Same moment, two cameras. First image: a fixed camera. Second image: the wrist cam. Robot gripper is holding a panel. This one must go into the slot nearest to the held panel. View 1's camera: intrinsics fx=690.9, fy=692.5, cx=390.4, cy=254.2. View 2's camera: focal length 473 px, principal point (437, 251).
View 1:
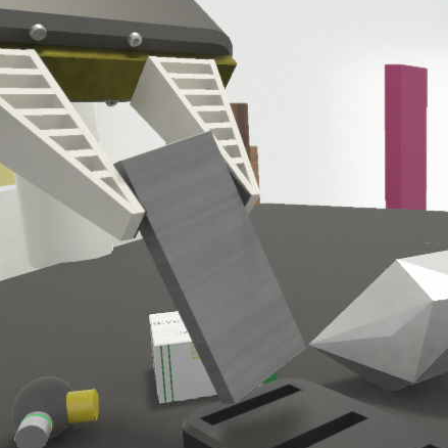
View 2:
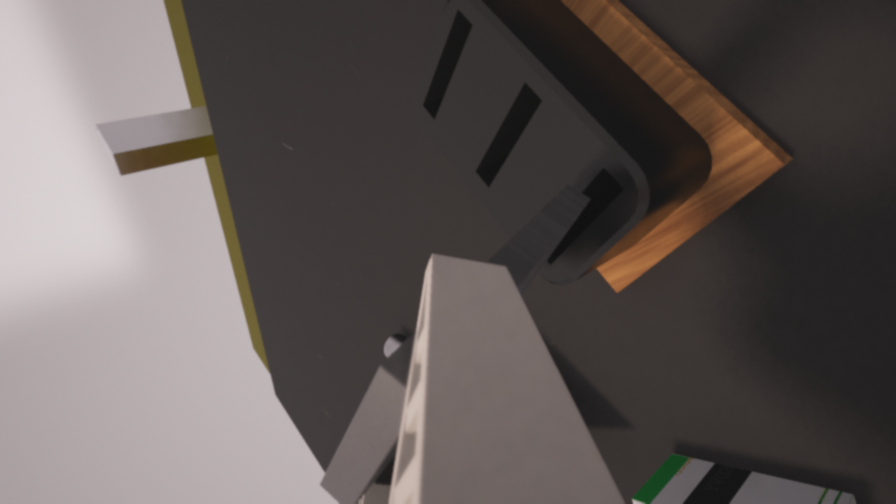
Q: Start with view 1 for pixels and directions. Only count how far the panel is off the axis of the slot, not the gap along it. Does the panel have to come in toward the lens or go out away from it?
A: in
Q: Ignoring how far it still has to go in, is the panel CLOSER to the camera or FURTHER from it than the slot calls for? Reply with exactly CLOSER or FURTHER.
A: FURTHER
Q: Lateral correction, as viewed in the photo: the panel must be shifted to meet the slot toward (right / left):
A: Left
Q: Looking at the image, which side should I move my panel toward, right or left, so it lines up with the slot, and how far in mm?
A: Left, 4.7 mm
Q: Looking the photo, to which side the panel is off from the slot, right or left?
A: Right
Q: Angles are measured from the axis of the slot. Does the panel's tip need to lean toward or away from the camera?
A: It needs to lean away from the camera.
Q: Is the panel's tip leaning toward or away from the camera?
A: It's leaning toward the camera.
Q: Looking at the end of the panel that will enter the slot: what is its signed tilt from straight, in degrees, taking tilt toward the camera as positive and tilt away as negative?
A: 5°
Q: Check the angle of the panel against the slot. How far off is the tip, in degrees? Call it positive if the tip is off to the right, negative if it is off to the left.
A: +21°
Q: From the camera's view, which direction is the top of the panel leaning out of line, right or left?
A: Left
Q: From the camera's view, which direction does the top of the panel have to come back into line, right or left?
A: Right
